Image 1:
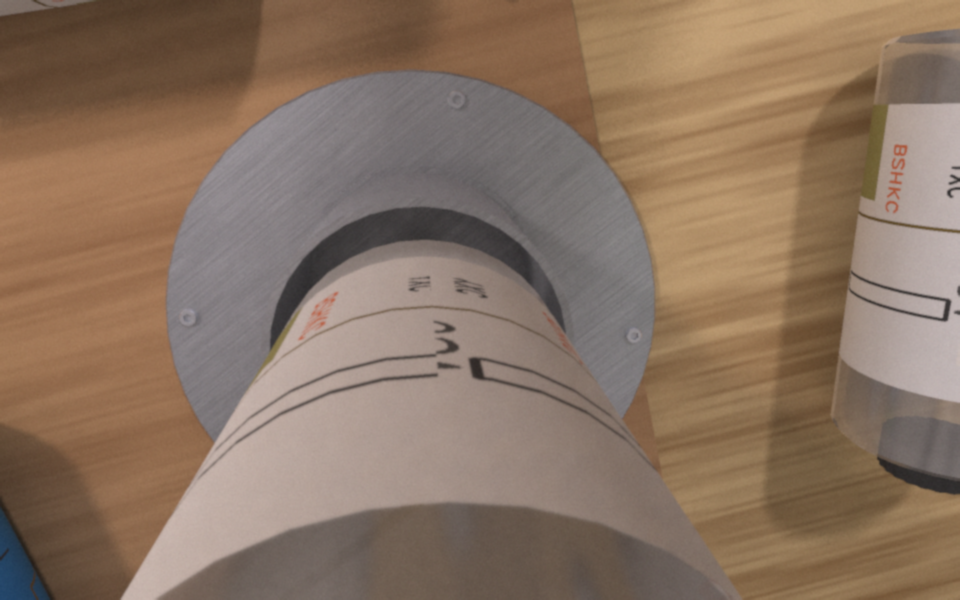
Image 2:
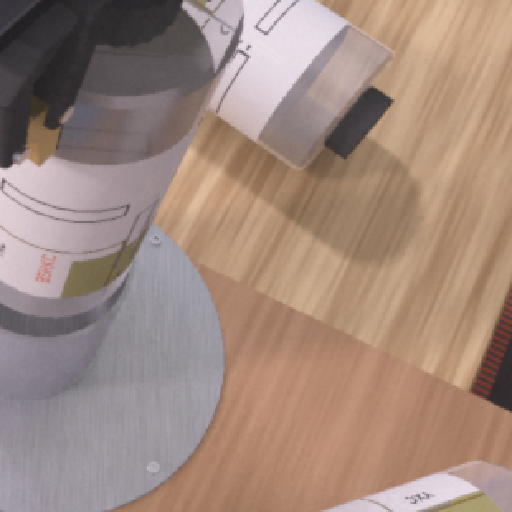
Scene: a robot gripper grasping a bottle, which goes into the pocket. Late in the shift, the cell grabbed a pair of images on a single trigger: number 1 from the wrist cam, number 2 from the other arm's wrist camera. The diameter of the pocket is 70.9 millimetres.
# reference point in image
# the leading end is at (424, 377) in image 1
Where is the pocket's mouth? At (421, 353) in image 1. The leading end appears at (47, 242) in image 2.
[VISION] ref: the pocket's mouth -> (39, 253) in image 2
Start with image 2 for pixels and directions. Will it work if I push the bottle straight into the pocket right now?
Yes. It's lined up and straight, so push it straight in.
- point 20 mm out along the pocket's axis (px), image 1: (421, 386)
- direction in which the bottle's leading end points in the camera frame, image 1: [-0.09, -0.26, 0.96]
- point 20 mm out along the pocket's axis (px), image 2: (45, 227)
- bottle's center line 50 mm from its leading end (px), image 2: (67, 168)
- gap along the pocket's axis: 10.5 mm
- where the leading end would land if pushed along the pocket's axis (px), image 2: (43, 255)
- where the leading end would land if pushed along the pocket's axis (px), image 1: (423, 361)
